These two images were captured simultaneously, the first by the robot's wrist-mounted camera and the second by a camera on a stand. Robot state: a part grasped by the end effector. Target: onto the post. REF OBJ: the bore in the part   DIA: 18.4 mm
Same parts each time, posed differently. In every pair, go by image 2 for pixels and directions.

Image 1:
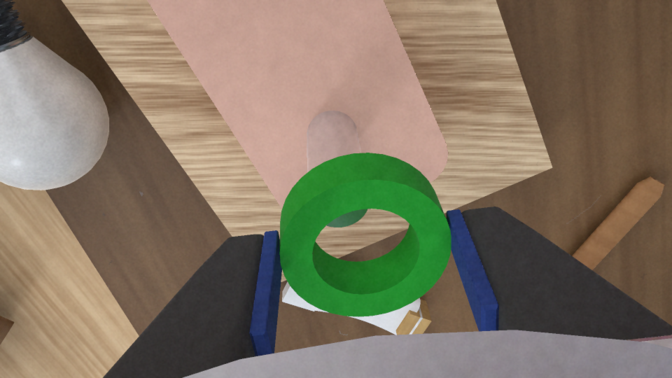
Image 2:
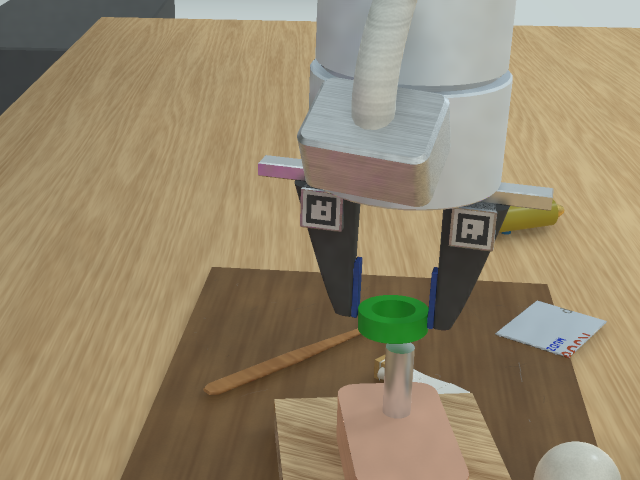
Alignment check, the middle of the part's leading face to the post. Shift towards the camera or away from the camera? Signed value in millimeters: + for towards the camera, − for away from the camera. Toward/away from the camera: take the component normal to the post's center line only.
1
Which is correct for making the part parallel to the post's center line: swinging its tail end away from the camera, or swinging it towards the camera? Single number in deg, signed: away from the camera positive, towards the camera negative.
-2.0
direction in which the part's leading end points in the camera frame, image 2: [-0.01, 0.94, 0.35]

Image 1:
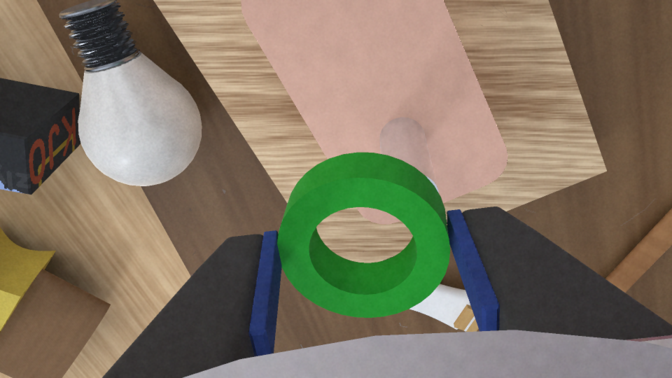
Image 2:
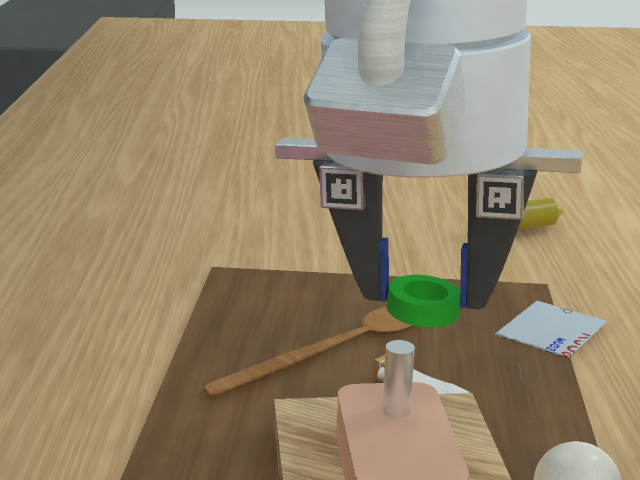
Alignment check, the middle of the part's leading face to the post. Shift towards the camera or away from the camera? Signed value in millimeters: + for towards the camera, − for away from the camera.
-10
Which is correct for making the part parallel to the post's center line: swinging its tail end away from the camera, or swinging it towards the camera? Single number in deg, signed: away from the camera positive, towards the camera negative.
0.2
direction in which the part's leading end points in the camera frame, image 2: [-0.08, 0.92, 0.39]
